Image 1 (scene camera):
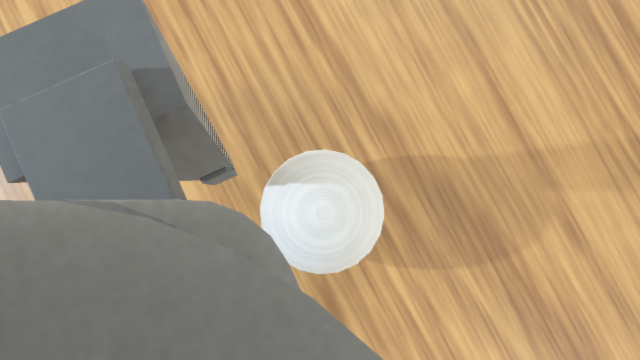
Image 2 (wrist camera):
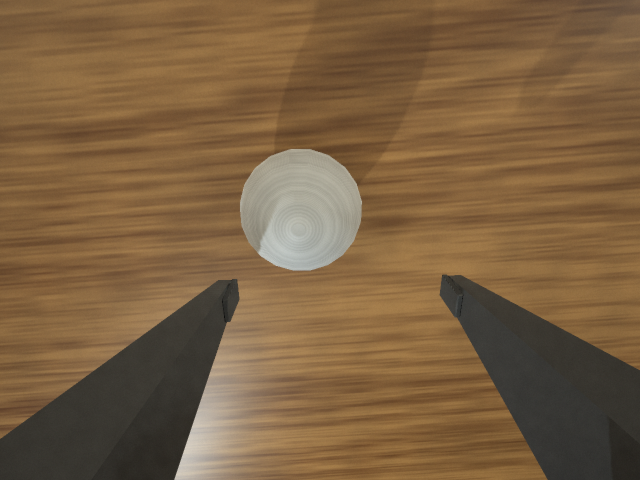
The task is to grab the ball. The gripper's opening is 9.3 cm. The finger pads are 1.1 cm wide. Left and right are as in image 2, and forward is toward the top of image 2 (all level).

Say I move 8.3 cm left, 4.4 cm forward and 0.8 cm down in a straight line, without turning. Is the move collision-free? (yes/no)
no
